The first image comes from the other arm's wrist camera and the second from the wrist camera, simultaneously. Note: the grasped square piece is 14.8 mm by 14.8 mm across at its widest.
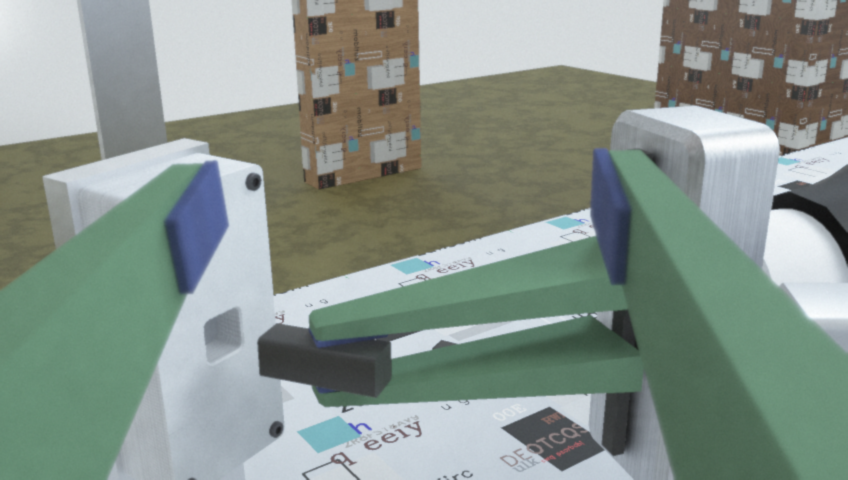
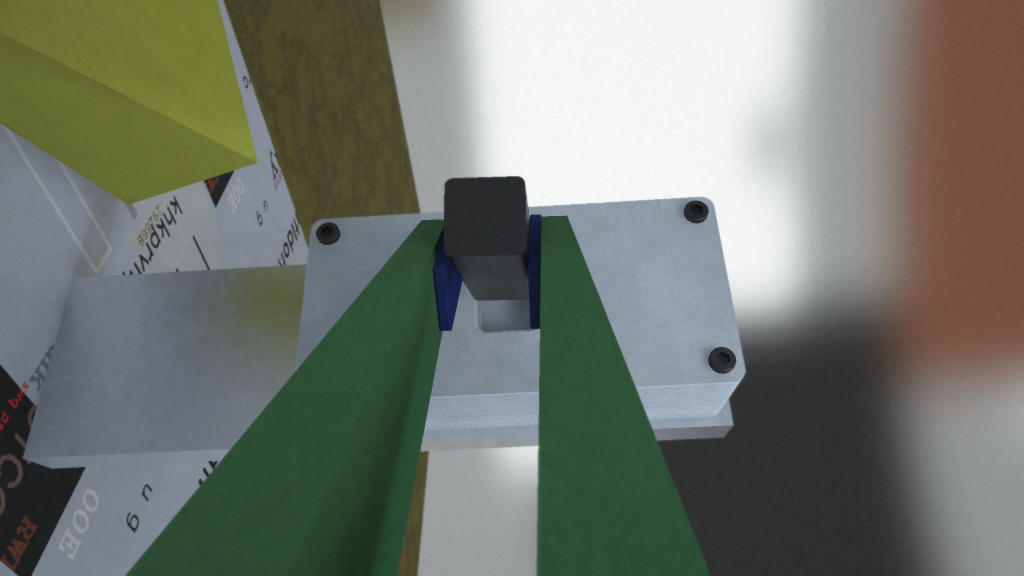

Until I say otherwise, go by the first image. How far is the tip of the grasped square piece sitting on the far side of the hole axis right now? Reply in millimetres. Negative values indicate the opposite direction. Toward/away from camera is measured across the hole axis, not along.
1

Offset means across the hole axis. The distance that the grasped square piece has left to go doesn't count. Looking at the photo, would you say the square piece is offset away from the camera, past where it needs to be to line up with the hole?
Yes

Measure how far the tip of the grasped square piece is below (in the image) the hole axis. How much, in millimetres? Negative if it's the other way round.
-1

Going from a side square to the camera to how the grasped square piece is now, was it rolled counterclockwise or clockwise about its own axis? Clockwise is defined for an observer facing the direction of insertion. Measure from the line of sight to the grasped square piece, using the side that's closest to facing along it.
counterclockwise

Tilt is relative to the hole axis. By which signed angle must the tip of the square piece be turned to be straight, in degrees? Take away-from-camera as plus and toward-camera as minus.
+12.4°

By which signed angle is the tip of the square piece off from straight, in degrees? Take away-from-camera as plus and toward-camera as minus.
-12.4°

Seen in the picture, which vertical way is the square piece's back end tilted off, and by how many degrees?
Up, 8.6°

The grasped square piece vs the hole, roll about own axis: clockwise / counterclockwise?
clockwise

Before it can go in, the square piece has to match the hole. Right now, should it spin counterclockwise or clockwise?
counterclockwise
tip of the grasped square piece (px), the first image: (269, 349)
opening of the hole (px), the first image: (224, 335)
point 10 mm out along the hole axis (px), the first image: (244, 343)
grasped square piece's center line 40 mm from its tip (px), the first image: (375, 368)
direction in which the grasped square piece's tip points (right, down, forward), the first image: [-0.94, -0.12, 0.31]
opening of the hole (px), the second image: (508, 300)
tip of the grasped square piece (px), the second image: (502, 269)
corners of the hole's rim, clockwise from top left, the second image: (476, 274), (538, 270), (541, 327), (477, 331)
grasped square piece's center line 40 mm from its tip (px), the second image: (486, 220)
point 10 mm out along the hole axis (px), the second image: (506, 283)
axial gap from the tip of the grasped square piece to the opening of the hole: 20 mm
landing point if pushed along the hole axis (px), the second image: (508, 306)
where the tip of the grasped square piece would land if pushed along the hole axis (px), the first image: (227, 334)
